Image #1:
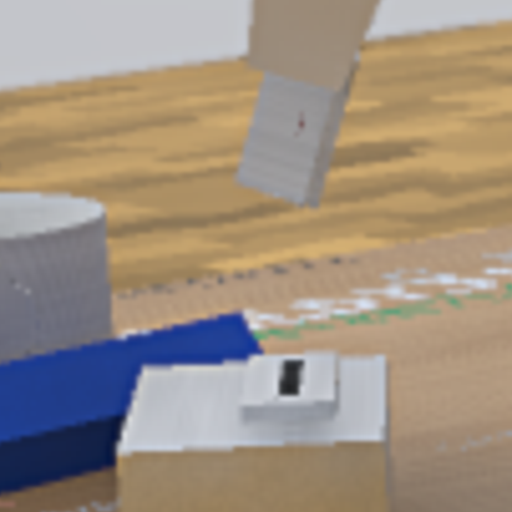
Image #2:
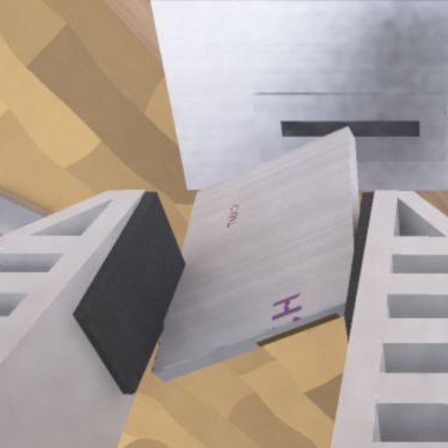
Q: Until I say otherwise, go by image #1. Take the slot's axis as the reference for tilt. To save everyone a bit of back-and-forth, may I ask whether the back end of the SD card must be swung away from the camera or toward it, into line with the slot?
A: Toward
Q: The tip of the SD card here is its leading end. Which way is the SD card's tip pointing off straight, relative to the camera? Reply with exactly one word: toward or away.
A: toward
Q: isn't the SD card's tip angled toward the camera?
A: yes
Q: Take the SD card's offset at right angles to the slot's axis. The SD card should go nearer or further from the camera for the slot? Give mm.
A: Further, 7.5 mm.
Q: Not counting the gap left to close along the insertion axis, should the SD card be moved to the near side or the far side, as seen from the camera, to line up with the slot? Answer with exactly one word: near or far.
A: far
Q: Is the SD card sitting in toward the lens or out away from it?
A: in
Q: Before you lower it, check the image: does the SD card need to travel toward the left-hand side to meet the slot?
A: No
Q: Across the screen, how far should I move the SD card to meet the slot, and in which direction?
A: 0.7 mm to the right
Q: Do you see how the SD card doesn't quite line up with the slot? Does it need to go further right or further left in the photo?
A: It needs to go further right.
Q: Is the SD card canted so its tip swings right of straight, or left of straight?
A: Left
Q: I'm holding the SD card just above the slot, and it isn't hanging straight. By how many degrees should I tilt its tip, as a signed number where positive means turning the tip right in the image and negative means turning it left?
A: 19°
